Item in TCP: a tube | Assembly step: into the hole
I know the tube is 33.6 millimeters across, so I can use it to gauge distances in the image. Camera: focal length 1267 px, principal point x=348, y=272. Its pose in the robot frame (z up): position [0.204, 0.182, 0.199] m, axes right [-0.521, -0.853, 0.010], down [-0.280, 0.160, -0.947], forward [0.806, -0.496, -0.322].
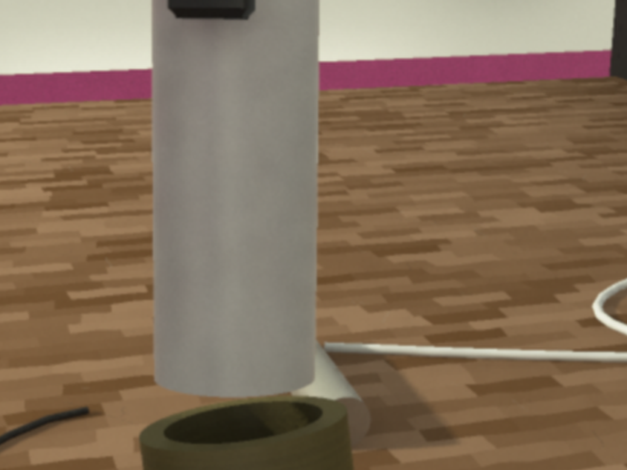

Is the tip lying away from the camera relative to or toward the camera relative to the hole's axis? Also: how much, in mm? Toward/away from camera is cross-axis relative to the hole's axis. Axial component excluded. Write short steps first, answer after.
Tip at x=235, y=377, hole at x=243, y=421
Gap along the axis ≈ 9.9 mm
Pushed straight in, it lands at x=240, y=422
Its miss has a component of 1.1 px toward the camera
Scale that way ≈ 1.1 px/mm
Offset = 1.1 / 1.1 = 1.0 mm
=> Toward, 1.0 mm

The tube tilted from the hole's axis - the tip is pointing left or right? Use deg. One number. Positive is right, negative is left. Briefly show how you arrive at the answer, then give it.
Tip at x=235, y=377
50 mm back along its center line: x=235, y=137
If it were straight, that would be at x=205, y=138
The difference has a component of 30.3 px right
At about 4.91 px/mm, that's 30.3 / 4.91 = 6.2 mm
Its rear end leans asin(6.2 / 50) = 7° that way, so its tip points left
=> -7

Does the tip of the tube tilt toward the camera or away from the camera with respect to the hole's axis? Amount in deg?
Away, 2 deg

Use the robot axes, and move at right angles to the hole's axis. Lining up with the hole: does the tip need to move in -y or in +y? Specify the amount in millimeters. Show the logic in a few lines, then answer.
Move right ≈ 0.6 mm, along [-0.40, -0.91, 0.10]
Move away from the camera ≈ 1.0 mm, along [0.89, -0.41, -0.21]
y: 0.6 × -0.91 + 1.0 × -0.41 = -1.0 mm
=> -y, 1.0 mm

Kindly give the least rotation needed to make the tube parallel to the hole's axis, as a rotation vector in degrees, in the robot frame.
[-5, 5, 1]

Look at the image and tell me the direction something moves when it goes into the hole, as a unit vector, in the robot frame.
[-0.23, 0.00, -0.97]

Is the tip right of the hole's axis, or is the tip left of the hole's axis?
Left

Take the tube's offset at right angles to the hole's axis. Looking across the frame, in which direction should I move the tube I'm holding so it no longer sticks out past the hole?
To the right.

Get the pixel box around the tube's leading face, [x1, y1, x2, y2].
[154, 359, 314, 397]

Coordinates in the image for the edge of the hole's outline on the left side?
x=163, y=432

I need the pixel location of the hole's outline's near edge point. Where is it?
x=246, y=441

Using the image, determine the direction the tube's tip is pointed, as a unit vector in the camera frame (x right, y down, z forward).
[-0.02, 0.99, 0.15]
